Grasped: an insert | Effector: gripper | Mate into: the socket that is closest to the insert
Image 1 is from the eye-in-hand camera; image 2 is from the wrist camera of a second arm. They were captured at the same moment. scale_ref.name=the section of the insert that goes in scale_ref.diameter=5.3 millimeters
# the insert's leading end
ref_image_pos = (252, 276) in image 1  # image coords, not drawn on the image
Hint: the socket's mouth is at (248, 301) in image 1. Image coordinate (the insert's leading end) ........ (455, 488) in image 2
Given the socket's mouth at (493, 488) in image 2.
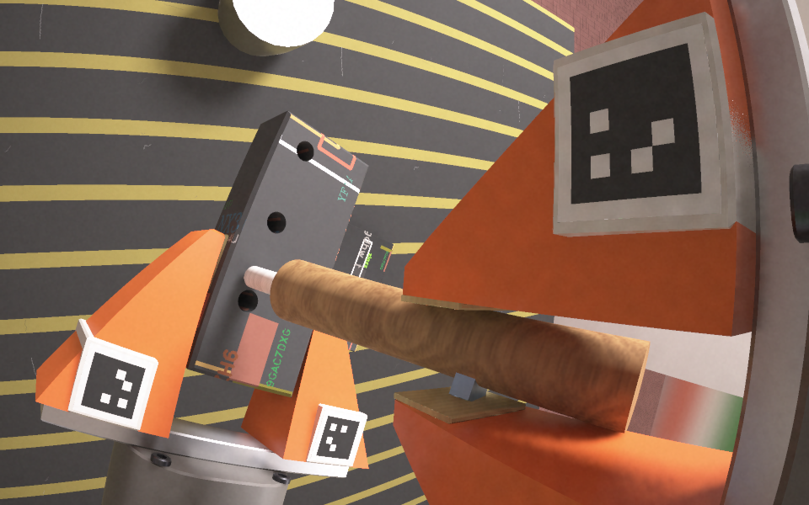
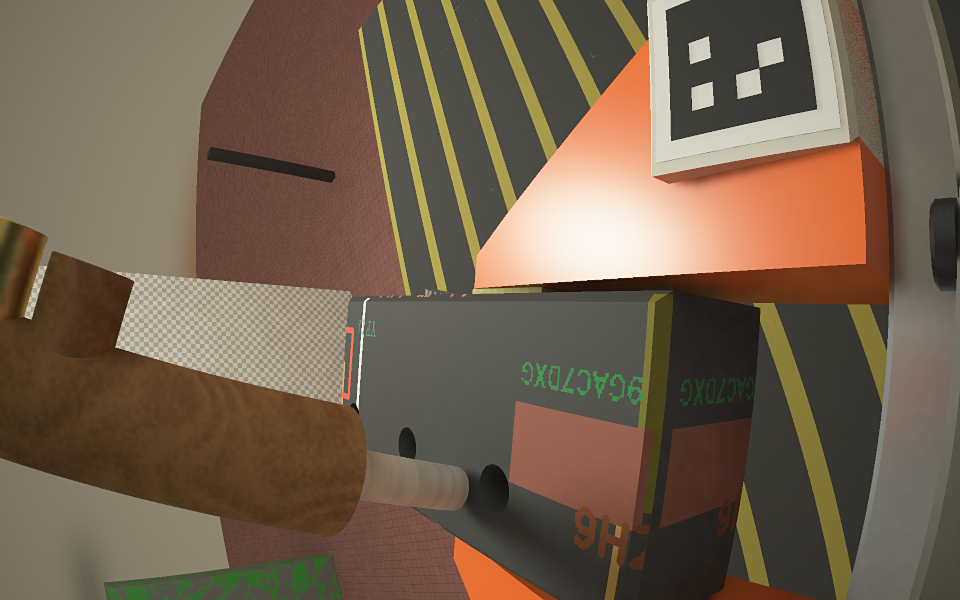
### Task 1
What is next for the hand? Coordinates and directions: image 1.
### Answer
Tilt the insert's tail end 6° up in the image and 12° towards the camera, pivoting on its tip. Shift the insert 6.0 mm down in the image. Then slide it straight in.
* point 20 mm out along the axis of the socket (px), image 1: (288, 310)
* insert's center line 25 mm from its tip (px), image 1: (324, 300)
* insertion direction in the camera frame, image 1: [-0.70, -0.02, 0.72]
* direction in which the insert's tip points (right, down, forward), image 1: [-0.81, -0.16, 0.57]
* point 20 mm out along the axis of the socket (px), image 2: (313, 505)
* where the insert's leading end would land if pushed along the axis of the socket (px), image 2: (463, 487)
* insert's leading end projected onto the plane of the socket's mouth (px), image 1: (250, 276)
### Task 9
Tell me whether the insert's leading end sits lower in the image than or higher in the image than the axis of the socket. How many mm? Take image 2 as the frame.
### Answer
0.5 mm higher
